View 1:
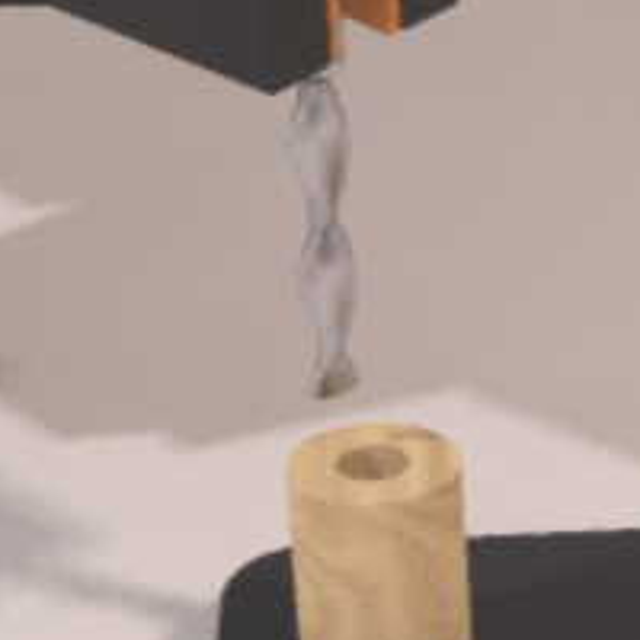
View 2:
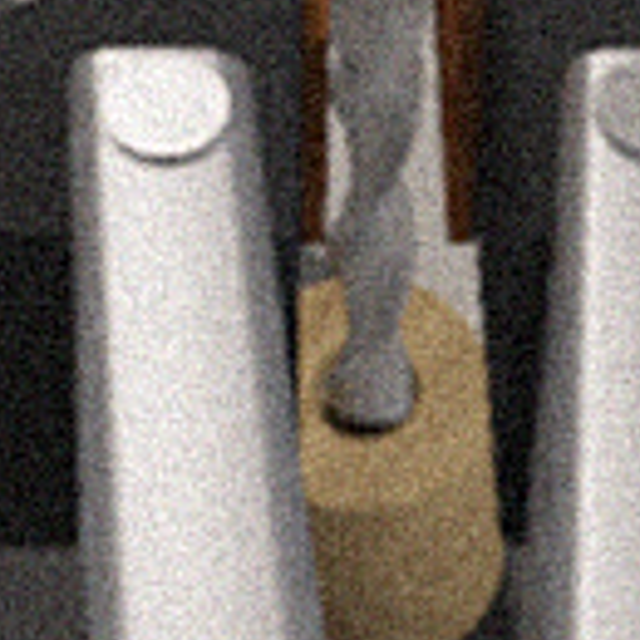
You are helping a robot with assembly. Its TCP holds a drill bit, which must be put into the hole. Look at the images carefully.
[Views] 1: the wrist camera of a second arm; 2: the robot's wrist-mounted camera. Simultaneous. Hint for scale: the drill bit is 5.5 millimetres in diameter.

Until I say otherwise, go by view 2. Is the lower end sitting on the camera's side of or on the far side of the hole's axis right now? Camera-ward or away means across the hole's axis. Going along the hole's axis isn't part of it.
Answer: camera's side
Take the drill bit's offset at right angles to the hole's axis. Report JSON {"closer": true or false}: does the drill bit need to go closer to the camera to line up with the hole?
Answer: {"closer": false}
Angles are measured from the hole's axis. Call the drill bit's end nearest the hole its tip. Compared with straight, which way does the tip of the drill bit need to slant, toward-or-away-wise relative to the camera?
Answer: Away from the camera
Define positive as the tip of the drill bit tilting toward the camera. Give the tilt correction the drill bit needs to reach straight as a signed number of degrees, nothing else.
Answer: -6
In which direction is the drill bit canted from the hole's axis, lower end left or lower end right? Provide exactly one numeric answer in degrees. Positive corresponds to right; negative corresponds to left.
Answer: -6
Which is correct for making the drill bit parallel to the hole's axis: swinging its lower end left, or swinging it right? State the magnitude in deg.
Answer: right, 6°
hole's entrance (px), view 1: (373, 462)
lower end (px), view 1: (333, 388)
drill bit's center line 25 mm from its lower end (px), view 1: (318, 147)
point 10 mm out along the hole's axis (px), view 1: (365, 364)
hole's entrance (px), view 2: (365, 388)
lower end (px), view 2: (365, 401)
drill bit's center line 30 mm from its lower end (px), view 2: (374, 67)
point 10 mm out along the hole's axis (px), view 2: (354, 308)
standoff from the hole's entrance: 6 mm
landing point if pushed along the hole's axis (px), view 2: (372, 451)
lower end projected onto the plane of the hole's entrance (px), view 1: (338, 450)
